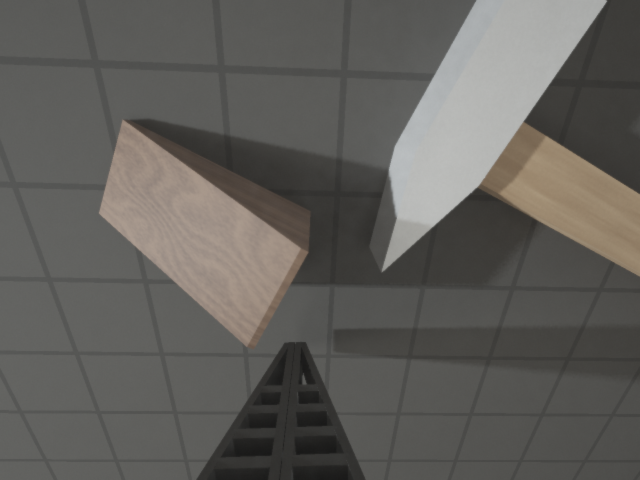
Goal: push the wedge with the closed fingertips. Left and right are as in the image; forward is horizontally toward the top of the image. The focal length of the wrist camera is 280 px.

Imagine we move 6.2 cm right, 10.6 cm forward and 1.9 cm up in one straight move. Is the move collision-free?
No.

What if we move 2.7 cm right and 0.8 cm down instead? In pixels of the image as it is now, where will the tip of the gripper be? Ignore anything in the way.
(361, 339)
